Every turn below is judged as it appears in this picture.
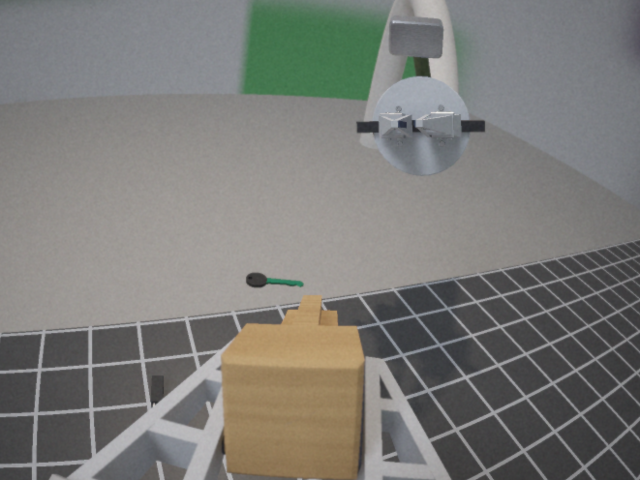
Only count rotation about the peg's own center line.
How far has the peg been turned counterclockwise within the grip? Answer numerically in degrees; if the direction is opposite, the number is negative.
8
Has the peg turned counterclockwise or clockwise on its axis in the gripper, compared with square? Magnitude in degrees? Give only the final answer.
Counterclockwise, 8°
